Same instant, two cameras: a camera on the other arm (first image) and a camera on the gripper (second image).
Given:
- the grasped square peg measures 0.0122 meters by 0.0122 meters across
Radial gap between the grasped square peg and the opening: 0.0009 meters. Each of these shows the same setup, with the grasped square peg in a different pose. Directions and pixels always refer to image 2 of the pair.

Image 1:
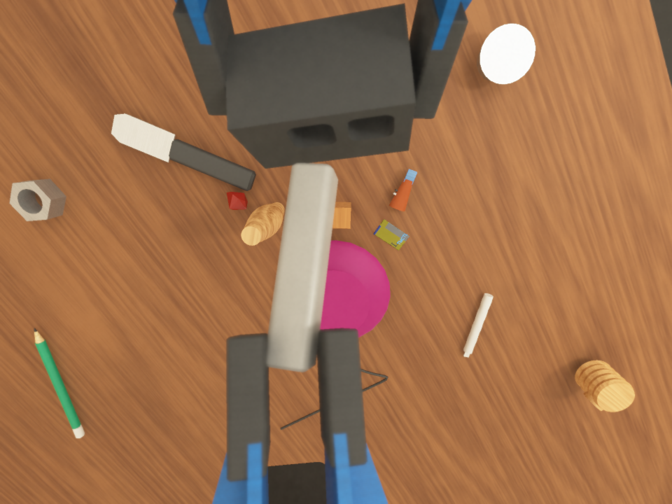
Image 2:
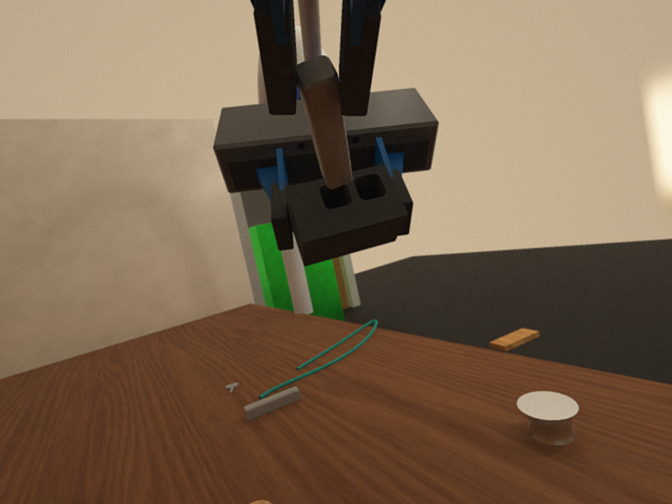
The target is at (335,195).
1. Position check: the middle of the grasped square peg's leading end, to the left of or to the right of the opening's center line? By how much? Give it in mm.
left, 0.2 mm
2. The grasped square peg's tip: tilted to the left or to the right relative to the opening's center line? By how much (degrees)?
right, 10.7°
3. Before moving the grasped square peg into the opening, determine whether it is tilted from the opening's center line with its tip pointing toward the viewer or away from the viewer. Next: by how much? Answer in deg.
away, 1.5°
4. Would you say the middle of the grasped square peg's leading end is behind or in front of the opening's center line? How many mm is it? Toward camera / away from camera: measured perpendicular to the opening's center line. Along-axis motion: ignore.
behind, 2.4 mm
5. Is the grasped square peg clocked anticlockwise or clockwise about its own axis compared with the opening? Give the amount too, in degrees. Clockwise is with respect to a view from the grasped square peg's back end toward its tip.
anticlockwise, 1.7°

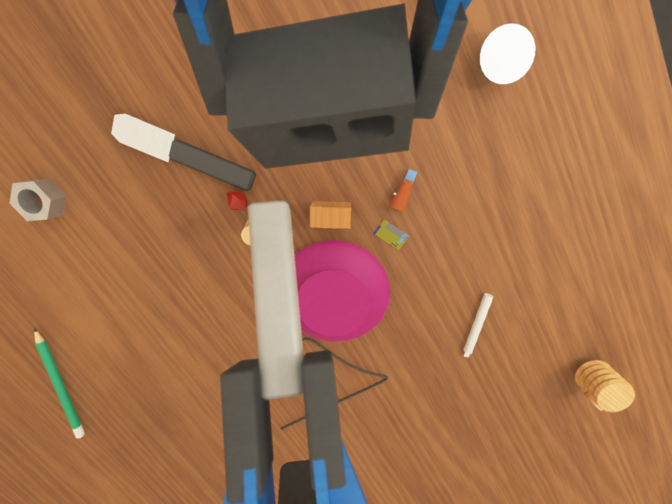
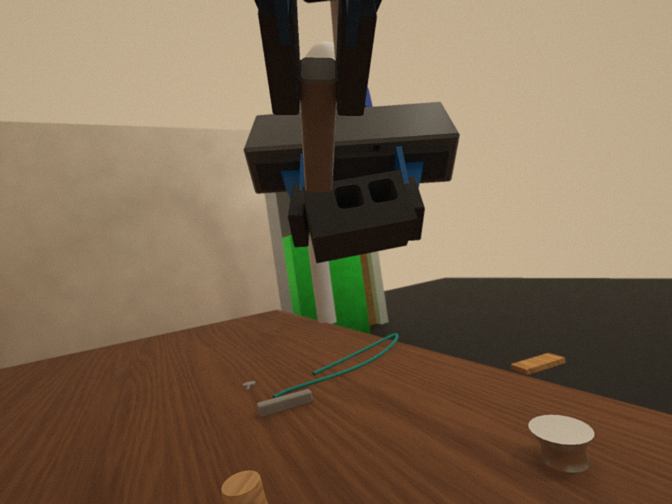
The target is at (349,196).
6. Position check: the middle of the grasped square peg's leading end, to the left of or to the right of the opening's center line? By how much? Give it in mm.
left, 14.7 mm
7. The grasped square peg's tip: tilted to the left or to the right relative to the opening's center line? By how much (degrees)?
left, 2.0°
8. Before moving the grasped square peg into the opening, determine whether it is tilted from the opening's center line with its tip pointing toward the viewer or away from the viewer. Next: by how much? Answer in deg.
toward, 1.2°
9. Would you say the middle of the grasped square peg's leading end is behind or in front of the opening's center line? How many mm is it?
in front, 6.2 mm
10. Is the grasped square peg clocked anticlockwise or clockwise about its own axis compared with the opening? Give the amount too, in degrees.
clockwise, 11.0°

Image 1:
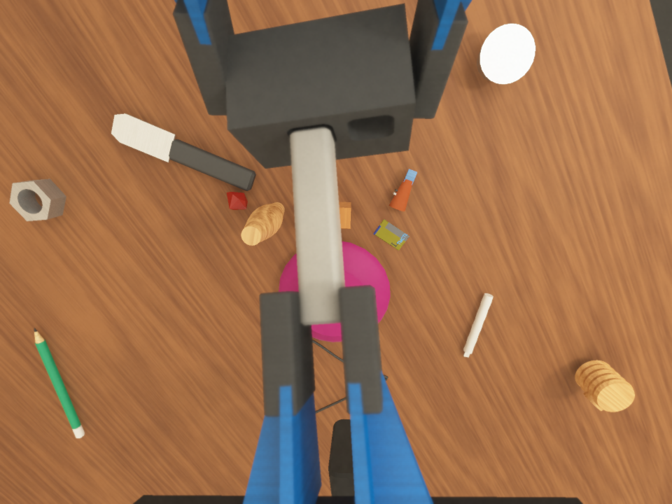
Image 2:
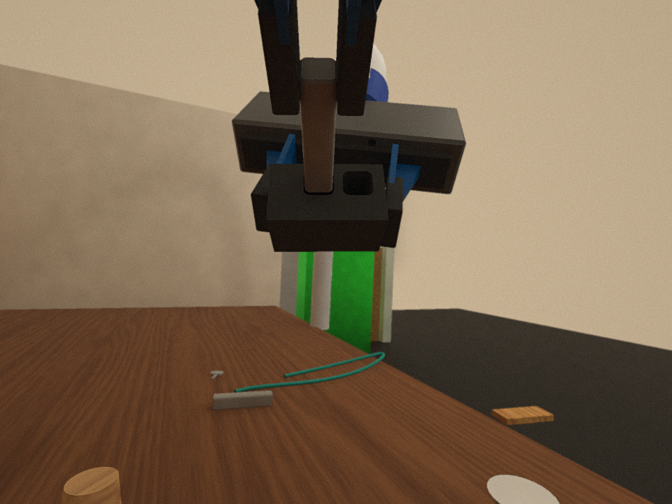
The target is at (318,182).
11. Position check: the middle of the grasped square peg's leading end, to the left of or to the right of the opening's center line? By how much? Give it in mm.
0.0 mm
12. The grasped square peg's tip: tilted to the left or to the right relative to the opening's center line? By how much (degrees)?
0.0°
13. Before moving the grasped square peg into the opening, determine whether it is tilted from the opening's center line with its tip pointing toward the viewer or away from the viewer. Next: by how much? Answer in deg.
0.0°
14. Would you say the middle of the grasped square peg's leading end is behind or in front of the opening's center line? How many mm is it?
0.0 mm
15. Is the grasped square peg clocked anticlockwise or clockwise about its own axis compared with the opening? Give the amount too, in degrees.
0.0°
